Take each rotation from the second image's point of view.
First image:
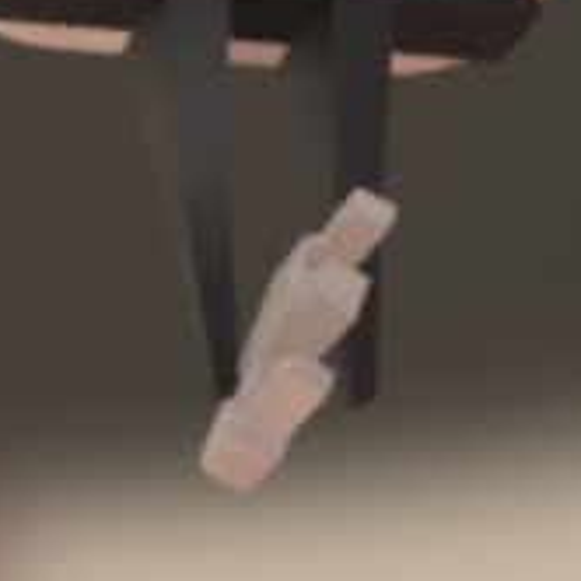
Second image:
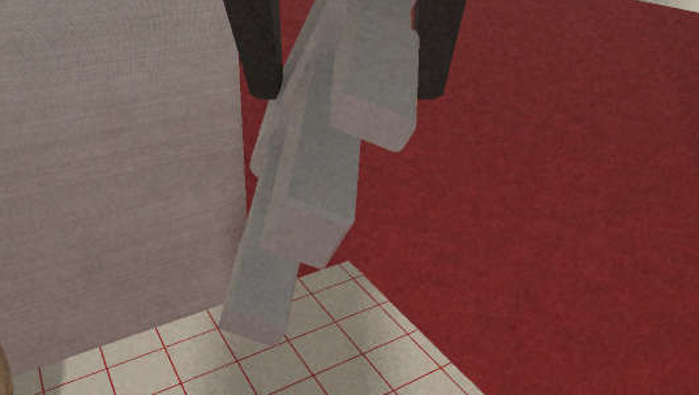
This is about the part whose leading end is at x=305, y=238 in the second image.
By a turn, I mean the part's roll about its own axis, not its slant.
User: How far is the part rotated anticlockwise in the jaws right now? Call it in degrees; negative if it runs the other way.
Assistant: -25

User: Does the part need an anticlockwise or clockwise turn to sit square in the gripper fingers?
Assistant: Anticlockwise

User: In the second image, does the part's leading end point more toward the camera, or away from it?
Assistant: Toward
